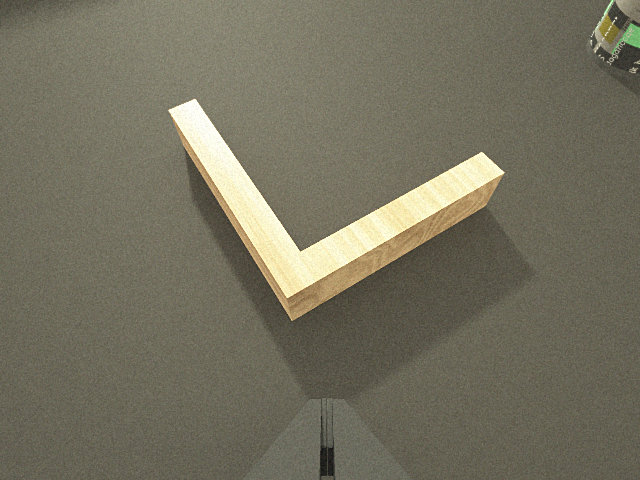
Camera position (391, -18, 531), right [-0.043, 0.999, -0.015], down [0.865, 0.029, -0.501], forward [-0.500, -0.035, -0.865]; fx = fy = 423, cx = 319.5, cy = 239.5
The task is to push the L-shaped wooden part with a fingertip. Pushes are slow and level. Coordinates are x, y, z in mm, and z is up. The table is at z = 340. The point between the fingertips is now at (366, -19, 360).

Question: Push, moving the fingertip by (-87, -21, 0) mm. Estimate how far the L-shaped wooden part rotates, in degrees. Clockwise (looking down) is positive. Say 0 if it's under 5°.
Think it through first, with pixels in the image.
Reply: The push goes from (326, 410) to (289, 215).
In the image, it goes mostly up.
The center of mass is at (311, 212). Projected to the push's height, it's at (310, 205).
The push's line passes left of the center of mass.
Pushing up, left of the center of mass, turns it clockwise.
Answer: 23
